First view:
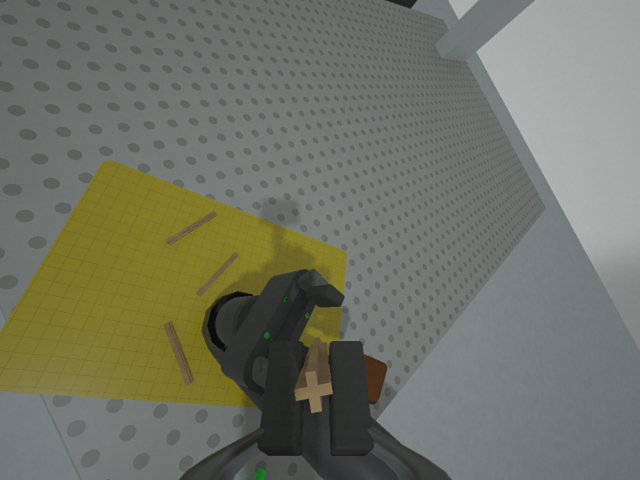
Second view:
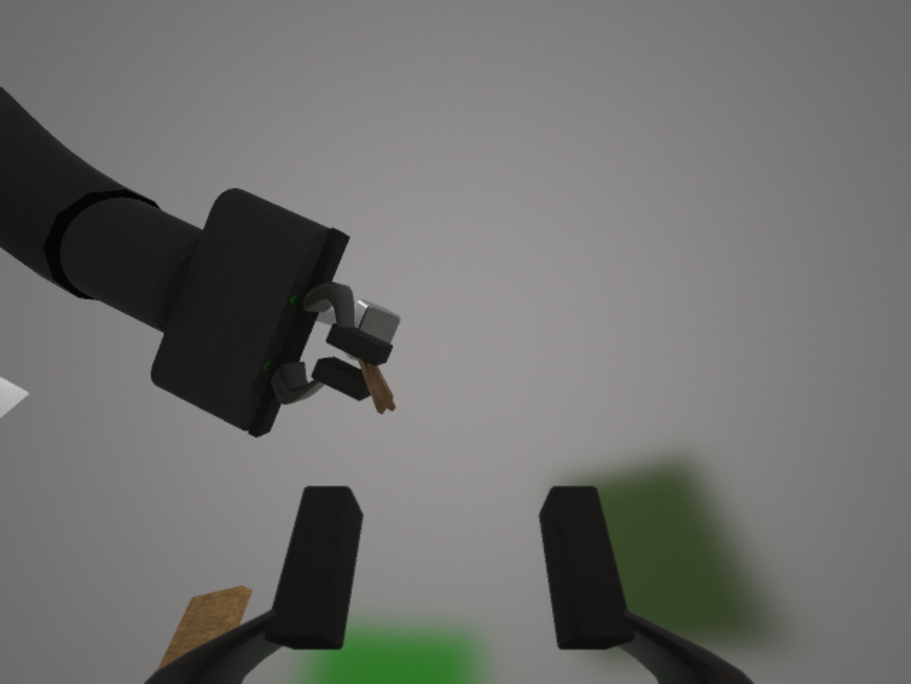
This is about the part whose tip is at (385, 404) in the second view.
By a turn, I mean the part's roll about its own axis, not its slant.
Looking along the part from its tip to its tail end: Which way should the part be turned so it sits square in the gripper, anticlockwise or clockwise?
anticlockwise
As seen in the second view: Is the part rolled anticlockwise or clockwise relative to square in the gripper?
clockwise
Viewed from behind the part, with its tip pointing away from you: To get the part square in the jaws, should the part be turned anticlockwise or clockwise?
clockwise
